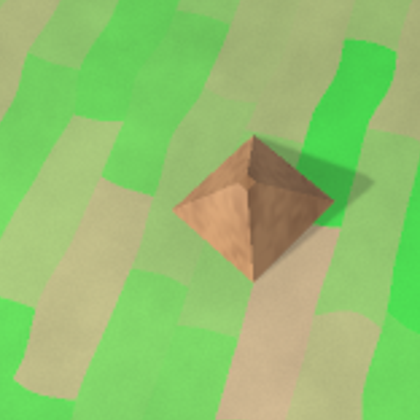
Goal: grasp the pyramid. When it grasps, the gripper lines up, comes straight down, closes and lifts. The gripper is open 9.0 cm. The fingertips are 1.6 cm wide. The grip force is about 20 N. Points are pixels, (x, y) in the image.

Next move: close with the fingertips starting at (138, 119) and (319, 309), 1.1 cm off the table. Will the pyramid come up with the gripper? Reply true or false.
false
